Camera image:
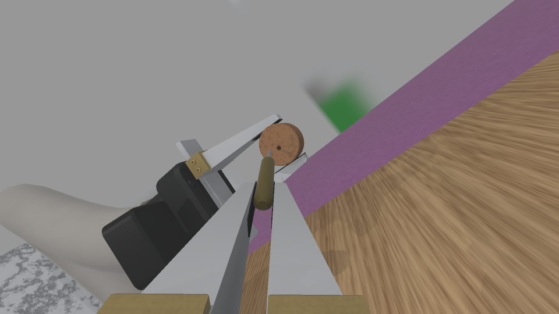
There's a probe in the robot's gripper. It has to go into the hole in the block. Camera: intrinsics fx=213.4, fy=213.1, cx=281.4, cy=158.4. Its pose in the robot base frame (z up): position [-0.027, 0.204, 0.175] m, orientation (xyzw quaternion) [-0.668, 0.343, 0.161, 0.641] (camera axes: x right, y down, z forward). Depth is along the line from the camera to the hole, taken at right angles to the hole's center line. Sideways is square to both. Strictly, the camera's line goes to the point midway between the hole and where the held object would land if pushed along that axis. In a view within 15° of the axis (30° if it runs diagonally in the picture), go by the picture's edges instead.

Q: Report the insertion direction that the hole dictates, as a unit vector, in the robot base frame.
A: [0.55, 0.82, -0.18]
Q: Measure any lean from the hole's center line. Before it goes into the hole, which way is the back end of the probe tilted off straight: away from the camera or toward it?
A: The back end is tilted 12° toward the camera.
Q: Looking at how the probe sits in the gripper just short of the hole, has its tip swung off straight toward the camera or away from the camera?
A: Its tip has swung 12° away from the camera.
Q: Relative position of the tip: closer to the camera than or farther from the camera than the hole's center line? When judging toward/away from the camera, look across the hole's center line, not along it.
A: Farther
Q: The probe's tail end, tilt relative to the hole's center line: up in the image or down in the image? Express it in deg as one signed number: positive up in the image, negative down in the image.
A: -18
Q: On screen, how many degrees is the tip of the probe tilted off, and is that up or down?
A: 18°, up
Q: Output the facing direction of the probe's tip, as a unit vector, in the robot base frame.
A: [0.46, 0.87, 0.18]
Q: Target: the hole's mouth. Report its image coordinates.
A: x=278, y=148
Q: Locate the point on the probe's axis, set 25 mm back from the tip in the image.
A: x=267, y=164
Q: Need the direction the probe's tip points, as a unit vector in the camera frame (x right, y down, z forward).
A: [-0.01, -0.39, 0.92]
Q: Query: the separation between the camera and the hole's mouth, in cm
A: 16.1 cm
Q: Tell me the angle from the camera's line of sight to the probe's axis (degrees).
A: 21
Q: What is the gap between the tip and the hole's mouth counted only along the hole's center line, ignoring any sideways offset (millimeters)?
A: 8.1
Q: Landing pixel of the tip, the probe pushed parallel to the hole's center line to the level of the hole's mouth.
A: x=273, y=148
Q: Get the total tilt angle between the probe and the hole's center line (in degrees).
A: 21
